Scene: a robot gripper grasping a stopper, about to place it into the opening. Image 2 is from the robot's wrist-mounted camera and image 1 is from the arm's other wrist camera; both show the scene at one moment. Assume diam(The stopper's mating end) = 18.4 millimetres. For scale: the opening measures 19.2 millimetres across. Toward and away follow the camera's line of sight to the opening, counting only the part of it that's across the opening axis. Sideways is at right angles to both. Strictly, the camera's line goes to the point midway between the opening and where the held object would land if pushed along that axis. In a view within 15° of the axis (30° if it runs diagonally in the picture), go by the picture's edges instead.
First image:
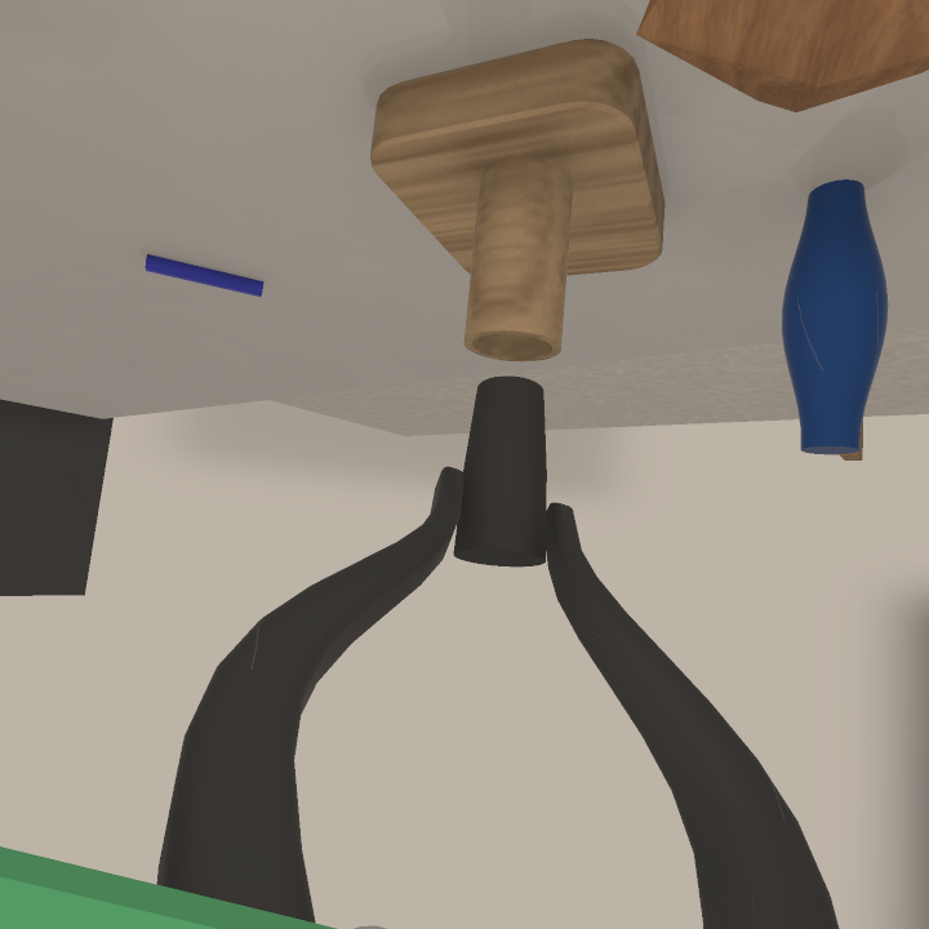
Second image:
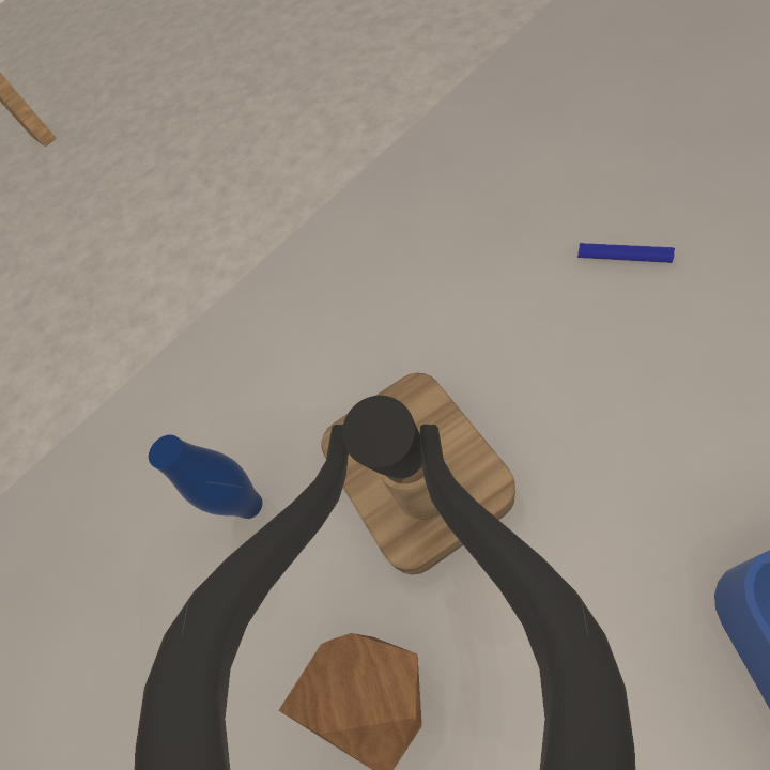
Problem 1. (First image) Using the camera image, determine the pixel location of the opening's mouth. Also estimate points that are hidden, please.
(512, 347)

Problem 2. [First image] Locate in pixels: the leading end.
(510, 391)

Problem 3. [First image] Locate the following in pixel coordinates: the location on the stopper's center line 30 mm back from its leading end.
(502, 517)

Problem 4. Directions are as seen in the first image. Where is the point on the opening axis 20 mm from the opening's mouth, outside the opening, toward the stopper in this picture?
(505, 429)

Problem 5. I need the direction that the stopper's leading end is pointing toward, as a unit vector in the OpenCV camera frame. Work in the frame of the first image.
[0.08, -0.95, 0.31]

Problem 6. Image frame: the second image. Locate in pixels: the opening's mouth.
(406, 457)

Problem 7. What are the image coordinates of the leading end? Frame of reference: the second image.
(400, 455)

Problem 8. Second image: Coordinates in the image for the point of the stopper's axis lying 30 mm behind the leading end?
(384, 437)

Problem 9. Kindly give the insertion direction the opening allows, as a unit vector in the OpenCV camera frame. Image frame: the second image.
[0.21, 0.48, 0.85]

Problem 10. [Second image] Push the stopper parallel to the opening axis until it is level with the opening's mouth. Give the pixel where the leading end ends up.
(407, 467)

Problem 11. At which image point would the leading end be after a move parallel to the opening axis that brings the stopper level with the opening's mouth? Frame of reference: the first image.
(514, 342)

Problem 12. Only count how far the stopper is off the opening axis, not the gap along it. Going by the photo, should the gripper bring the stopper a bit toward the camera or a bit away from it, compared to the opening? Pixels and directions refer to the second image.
A bit away from the camera, 3.3 mm.

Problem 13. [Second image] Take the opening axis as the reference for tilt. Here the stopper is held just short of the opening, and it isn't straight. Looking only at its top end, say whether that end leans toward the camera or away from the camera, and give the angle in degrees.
Toward the camera, 11°

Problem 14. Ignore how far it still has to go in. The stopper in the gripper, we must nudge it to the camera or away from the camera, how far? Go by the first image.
Away from the camera, 3.5 mm.
